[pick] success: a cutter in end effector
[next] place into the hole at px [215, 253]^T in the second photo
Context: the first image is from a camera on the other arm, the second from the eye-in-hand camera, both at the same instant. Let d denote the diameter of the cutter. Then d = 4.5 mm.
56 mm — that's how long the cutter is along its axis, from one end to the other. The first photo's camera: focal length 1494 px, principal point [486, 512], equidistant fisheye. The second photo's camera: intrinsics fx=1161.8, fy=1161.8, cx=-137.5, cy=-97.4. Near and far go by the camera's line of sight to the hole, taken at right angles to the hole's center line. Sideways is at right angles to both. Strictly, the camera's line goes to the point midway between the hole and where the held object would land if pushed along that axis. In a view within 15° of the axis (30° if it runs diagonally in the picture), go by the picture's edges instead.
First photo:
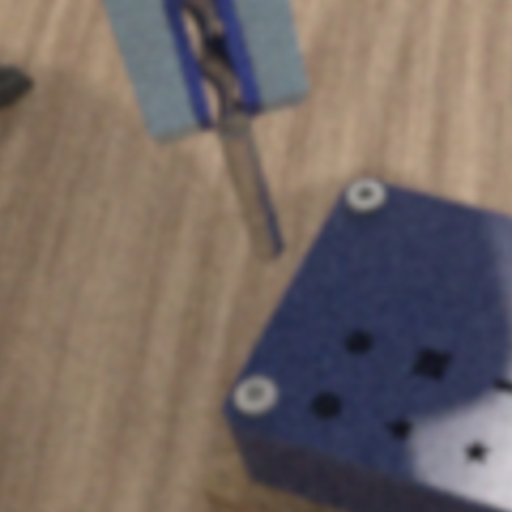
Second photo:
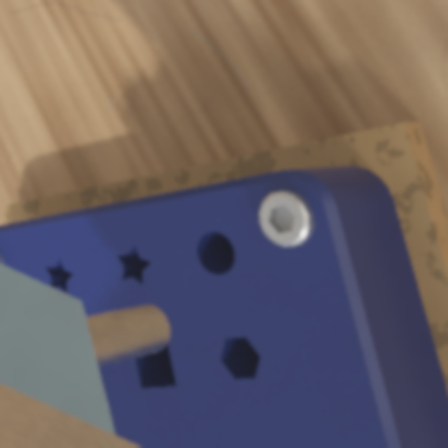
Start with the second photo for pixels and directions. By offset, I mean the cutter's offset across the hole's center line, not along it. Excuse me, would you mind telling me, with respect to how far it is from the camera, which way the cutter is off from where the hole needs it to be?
Too near the camera
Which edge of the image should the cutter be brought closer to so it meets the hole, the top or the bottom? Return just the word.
top
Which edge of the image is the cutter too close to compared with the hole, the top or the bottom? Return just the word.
bottom
